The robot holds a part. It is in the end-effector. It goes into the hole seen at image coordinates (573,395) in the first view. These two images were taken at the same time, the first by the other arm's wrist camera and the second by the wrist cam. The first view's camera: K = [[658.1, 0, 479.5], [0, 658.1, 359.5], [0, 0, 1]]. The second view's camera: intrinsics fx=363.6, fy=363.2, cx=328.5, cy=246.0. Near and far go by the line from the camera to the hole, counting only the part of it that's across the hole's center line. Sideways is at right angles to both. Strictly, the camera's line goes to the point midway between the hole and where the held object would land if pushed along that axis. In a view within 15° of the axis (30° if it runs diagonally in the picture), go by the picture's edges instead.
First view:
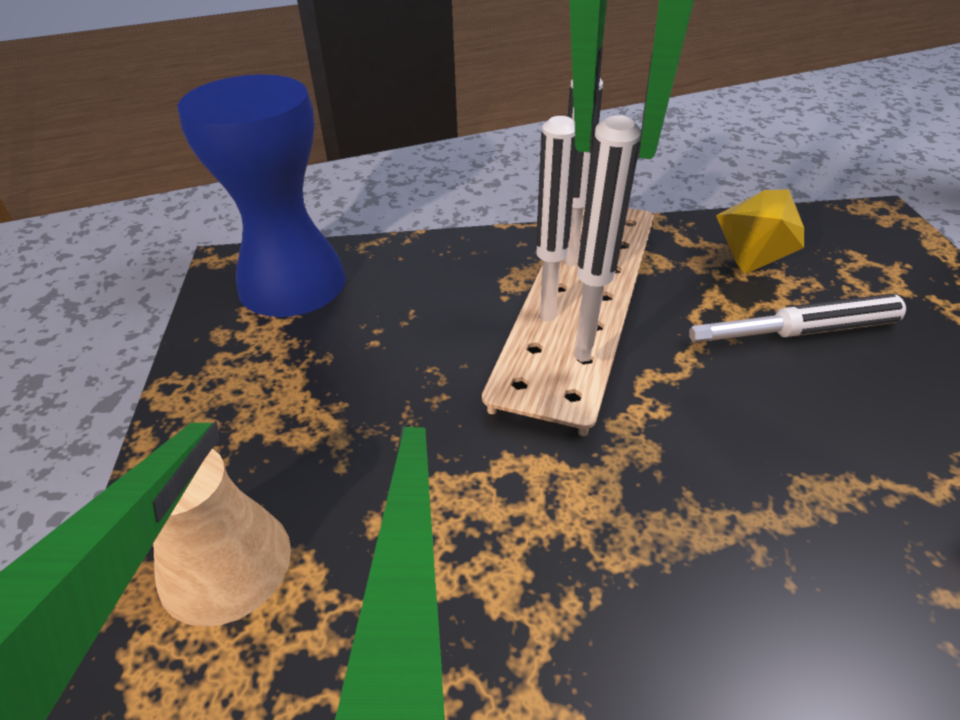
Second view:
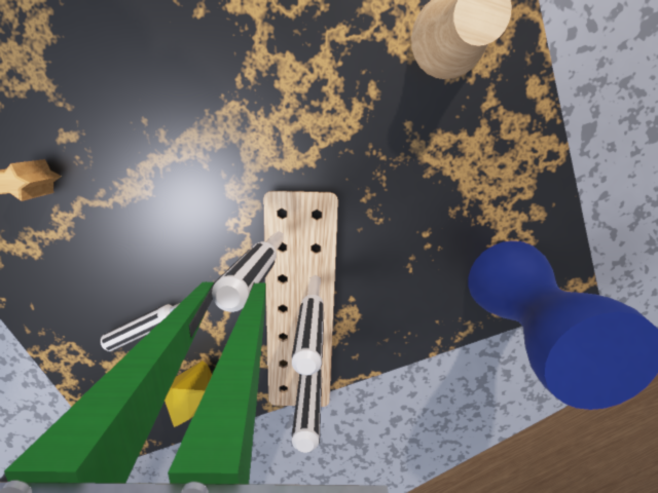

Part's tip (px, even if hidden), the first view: (582, 355)
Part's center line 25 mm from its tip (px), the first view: (588, 321)
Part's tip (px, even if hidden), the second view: (278, 236)
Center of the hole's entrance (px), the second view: (281, 213)
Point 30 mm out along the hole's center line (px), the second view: (276, 223)
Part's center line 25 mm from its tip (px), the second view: (272, 243)
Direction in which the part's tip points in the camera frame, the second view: [0.04, -0.24, 0.97]
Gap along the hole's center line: 15.3 mm
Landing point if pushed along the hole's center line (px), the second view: (281, 230)
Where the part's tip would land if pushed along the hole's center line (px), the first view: (580, 376)
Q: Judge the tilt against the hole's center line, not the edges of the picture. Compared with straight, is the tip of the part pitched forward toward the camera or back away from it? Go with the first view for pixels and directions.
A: The tip is pitched back away from the camera.
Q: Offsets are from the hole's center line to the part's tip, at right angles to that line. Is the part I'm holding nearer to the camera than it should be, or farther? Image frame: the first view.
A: It's farther than it should be.
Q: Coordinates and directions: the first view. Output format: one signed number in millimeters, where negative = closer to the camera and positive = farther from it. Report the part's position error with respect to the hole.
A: 14.5
